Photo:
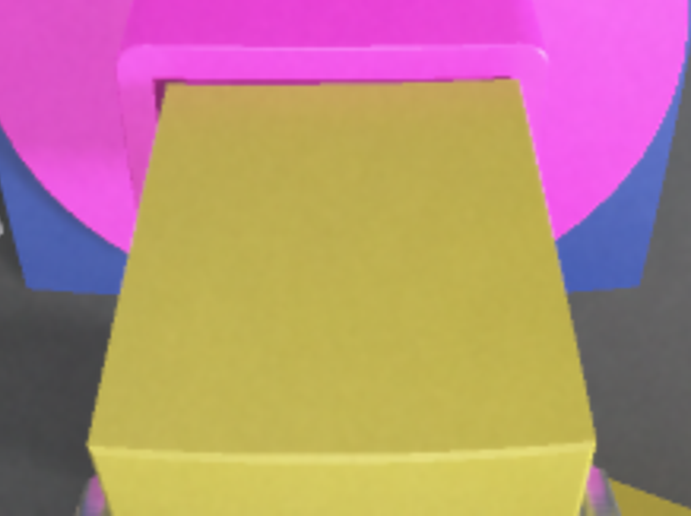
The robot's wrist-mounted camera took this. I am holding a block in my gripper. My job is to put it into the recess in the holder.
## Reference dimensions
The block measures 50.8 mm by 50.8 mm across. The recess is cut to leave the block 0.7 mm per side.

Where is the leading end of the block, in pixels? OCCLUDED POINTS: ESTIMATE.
[346, 208]
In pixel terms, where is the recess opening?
[333, 208]
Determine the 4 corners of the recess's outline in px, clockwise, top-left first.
[152, 77], [512, 76], [486, 309], [183, 310]
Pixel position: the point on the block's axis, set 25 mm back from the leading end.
[346, 326]
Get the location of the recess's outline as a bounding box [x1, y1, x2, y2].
[152, 76, 512, 310]
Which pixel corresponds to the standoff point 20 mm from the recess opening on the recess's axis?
[333, 301]
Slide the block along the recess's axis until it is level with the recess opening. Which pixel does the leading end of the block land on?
[346, 205]
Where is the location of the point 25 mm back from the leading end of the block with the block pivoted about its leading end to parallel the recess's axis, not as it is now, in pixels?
[347, 328]
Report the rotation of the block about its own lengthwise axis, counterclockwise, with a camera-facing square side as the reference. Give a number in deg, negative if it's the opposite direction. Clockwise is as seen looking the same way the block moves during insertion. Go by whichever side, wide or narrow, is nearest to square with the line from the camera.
1
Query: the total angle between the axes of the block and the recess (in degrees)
1
